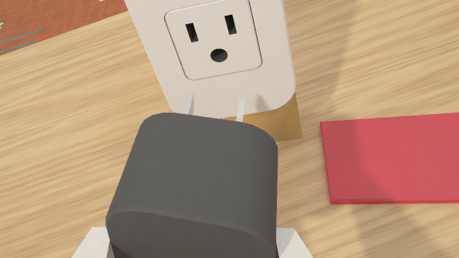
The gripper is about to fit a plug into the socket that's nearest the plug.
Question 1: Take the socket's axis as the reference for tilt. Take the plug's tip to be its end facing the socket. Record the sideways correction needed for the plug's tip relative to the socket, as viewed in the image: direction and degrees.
Left, 8°
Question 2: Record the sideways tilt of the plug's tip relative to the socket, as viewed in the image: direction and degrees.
Right, 8°
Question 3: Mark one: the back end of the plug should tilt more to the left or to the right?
right
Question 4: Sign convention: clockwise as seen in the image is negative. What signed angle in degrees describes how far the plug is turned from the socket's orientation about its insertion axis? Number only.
-15
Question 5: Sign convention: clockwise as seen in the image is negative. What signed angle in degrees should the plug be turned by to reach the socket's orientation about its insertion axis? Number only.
15
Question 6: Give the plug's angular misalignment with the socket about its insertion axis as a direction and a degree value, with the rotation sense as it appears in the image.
clockwise 15 deg
